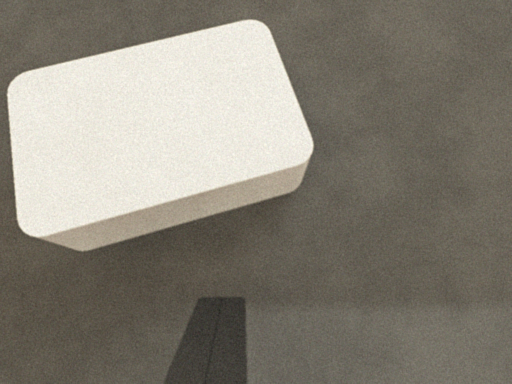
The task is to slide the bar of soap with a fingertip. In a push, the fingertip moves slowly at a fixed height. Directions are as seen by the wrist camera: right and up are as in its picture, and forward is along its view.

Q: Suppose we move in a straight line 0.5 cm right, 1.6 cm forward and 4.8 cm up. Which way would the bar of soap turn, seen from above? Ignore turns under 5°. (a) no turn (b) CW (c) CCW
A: c
